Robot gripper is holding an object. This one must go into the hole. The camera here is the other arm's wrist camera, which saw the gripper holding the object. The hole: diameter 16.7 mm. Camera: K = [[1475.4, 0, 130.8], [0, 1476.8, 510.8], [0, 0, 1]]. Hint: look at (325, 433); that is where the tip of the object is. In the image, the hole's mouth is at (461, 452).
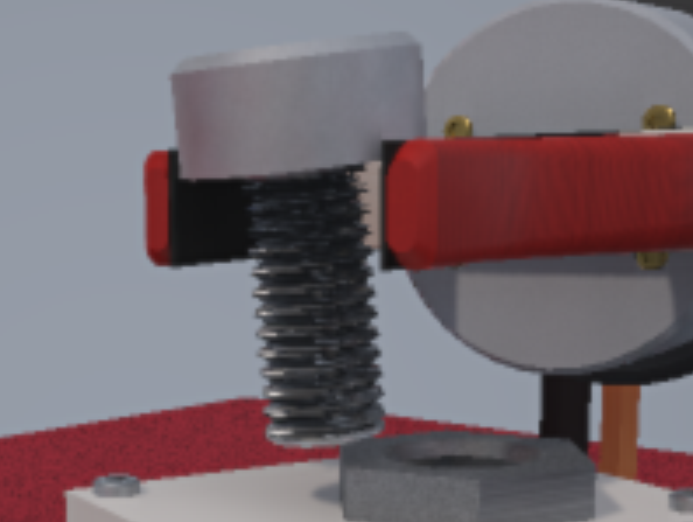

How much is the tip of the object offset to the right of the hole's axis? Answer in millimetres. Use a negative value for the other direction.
-17.2
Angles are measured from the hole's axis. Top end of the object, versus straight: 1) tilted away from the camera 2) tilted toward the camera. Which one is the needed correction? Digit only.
1
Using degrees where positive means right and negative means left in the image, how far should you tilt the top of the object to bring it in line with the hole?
5°
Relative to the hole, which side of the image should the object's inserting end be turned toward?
Left
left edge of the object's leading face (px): (270, 437)
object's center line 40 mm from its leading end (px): (299, 115)
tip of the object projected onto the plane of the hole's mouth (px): (325, 454)
